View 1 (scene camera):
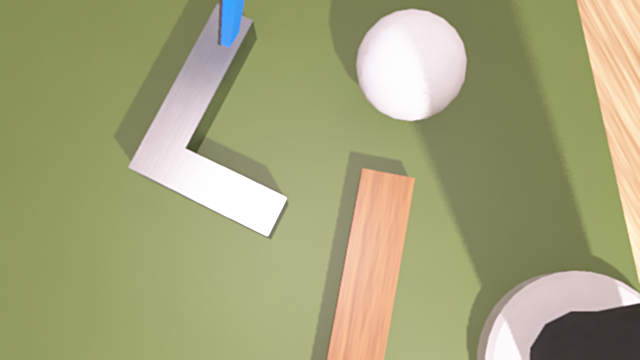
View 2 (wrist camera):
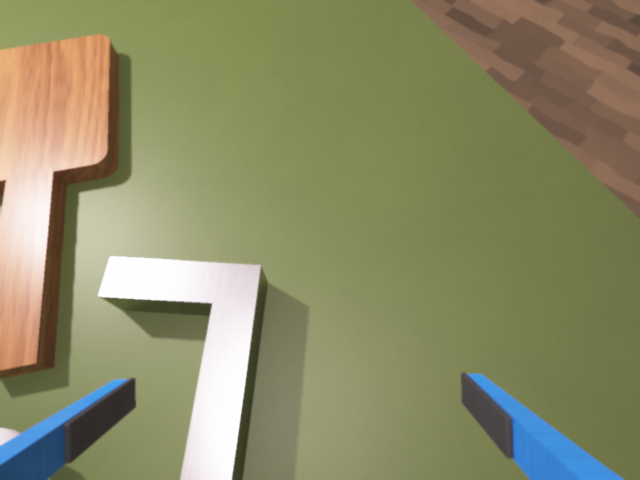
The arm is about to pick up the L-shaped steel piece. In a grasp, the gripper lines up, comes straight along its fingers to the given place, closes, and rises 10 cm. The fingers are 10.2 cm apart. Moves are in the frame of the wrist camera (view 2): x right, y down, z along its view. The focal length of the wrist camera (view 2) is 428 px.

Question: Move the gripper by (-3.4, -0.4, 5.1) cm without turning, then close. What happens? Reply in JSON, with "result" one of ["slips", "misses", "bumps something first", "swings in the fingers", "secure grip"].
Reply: {"result": "misses"}

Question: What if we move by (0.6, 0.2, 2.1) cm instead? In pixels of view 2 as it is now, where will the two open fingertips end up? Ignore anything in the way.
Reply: (176, 375) and (457, 371)

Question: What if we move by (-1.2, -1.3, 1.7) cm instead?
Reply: (122, 338) and (411, 333)

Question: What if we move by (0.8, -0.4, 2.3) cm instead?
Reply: (183, 360) and (461, 355)

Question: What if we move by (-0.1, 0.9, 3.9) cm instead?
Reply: (173, 379) and (425, 375)

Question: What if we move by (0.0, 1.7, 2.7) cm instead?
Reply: (167, 411) and (436, 407)

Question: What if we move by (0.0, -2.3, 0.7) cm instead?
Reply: (145, 316) and (453, 310)

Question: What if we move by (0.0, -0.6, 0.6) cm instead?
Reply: (143, 369) and (455, 364)
